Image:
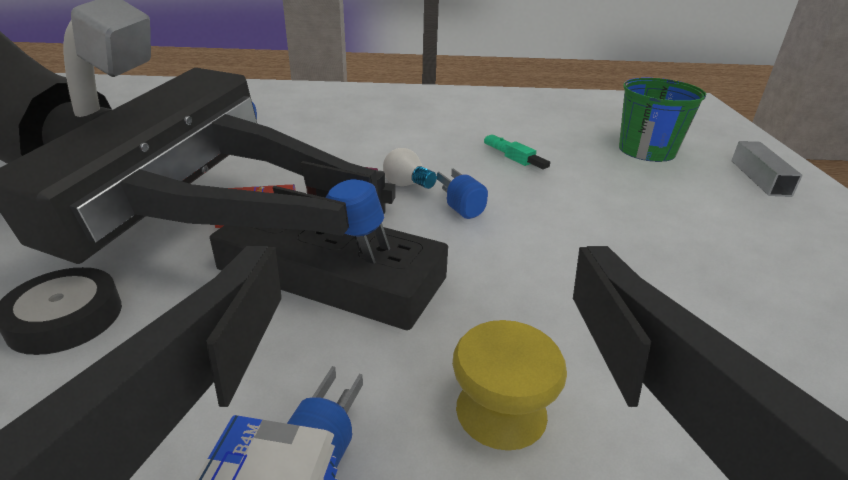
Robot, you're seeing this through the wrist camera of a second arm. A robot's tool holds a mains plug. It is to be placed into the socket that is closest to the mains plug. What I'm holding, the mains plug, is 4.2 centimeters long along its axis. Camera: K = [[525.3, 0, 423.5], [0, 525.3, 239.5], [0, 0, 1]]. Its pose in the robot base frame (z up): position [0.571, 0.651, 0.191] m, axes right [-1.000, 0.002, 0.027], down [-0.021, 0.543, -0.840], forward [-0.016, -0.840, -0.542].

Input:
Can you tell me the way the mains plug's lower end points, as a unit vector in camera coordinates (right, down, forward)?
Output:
[0.23, 0.81, 0.54]
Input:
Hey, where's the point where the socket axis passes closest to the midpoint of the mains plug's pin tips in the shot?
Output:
[390, 248]
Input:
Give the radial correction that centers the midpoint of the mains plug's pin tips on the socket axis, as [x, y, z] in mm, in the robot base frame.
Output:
[-10.3, -6.3, 0.0]
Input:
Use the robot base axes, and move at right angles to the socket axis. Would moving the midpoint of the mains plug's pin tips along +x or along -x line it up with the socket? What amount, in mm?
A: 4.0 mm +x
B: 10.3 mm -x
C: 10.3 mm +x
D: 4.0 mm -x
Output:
B
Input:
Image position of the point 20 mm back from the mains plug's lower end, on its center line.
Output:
[361, 224]
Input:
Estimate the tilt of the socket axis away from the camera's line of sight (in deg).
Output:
56
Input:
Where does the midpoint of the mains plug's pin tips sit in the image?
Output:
[371, 253]
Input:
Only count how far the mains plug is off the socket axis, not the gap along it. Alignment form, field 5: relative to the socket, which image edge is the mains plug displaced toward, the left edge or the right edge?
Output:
Left edge
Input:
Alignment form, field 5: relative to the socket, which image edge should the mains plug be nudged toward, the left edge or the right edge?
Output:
Right edge
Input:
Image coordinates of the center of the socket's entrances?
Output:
[390, 250]
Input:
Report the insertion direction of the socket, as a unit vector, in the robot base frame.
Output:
[0.00, 0.00, -1.00]
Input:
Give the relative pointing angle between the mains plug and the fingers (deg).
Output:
77
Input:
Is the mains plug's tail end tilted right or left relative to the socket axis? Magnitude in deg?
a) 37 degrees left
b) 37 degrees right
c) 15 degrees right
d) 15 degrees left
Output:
d
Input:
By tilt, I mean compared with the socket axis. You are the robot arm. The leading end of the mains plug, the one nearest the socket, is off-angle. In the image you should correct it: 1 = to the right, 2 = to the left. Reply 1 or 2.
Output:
2
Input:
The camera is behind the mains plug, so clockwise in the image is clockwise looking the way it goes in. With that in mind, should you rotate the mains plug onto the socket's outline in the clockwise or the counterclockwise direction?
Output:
Rotate it in the counterclockwise direction.
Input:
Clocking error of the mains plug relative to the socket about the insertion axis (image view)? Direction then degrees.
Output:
CW 14 deg
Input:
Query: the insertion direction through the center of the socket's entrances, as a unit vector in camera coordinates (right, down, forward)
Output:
[-0.03, 0.84, 0.54]
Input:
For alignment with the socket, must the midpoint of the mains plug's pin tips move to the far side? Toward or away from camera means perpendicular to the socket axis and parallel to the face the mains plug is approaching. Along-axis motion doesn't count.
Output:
Yes
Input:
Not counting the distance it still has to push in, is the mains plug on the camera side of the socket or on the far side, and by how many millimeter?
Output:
On the camera side, 5.5 mm.
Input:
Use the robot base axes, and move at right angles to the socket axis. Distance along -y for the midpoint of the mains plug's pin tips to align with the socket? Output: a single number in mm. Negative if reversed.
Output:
6.3
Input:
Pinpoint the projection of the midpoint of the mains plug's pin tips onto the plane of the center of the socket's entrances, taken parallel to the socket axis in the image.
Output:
[371, 256]
